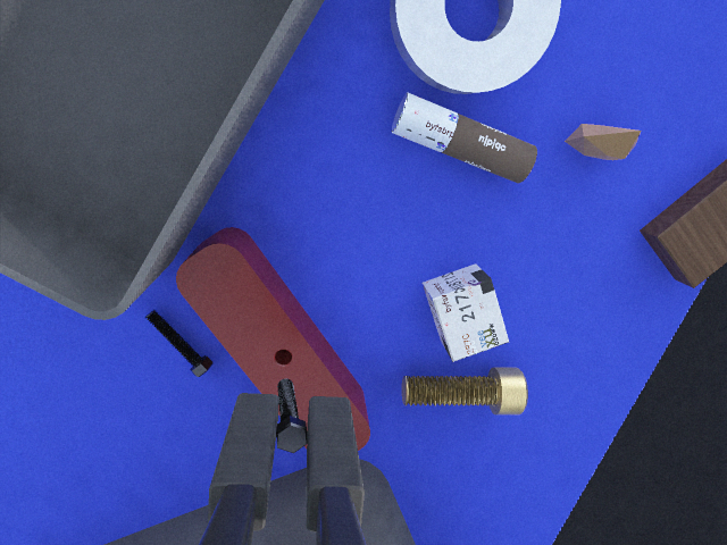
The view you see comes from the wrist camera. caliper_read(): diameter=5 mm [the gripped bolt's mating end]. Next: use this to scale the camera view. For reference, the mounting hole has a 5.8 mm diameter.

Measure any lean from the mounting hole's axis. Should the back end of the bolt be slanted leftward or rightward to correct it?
It should be slanted leftward.
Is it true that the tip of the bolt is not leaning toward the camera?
Yes
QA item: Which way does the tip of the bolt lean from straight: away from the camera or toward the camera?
The tip leans 2° away from the camera.
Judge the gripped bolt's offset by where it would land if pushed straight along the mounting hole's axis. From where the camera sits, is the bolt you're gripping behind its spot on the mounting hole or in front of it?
In front
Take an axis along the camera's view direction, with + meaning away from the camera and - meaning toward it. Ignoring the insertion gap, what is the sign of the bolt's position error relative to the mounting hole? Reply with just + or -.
-
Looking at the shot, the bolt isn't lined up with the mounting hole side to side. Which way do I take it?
Left
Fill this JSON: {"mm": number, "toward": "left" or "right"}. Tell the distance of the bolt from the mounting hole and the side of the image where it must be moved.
{"mm": 1.6, "toward": "left"}
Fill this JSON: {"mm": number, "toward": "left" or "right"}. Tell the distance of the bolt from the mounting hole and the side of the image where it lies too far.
{"mm": 1.6, "toward": "right"}
